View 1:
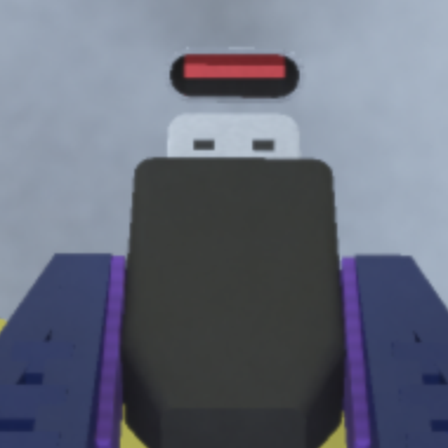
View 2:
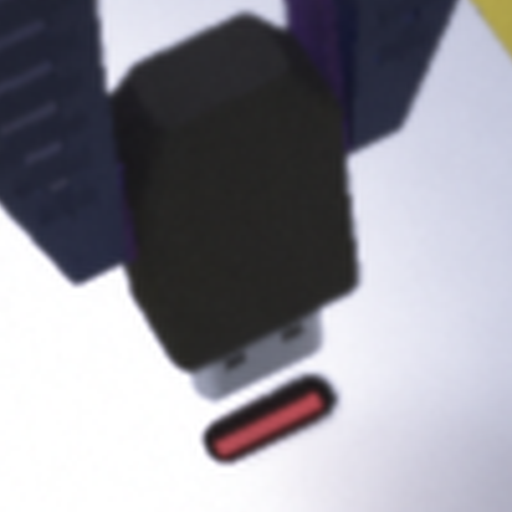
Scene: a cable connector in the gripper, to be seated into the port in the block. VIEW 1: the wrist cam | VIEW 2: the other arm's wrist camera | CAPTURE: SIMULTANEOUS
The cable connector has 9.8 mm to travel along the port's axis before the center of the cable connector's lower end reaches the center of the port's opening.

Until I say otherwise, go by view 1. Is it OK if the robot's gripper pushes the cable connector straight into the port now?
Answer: Yes. It's lined up and straight, so push it straight in.
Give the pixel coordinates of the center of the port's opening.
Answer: [234, 75]
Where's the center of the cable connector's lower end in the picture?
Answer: [233, 132]
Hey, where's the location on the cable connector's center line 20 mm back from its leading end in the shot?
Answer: [233, 268]
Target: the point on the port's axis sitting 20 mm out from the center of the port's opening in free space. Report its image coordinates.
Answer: [234, 198]
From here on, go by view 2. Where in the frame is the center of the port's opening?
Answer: [268, 419]
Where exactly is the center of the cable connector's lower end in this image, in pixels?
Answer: [257, 360]
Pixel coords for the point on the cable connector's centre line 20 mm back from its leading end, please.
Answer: [234, 226]
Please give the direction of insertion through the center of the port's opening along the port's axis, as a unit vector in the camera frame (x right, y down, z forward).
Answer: [0.07, 0.59, 0.81]
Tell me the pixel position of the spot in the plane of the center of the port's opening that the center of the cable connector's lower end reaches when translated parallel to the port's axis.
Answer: [267, 420]
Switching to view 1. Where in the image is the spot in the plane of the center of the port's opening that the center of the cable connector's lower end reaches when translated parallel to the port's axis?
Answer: [234, 75]
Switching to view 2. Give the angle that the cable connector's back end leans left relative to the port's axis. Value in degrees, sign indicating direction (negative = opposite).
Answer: 0
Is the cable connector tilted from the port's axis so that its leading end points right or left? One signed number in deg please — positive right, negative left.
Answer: 0
